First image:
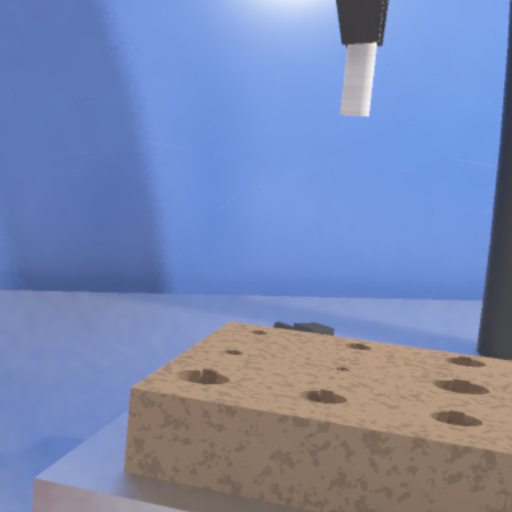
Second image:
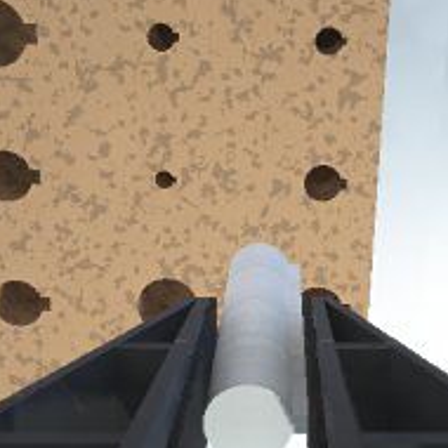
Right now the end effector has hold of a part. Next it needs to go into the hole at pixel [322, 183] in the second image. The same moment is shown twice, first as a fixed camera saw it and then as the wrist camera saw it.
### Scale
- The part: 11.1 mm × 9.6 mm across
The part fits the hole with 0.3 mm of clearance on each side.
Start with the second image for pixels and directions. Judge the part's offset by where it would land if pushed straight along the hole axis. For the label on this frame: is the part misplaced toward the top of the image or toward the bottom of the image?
Top
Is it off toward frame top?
Yes
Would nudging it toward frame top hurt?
Yes
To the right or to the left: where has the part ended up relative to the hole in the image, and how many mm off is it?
To the left, 14 mm
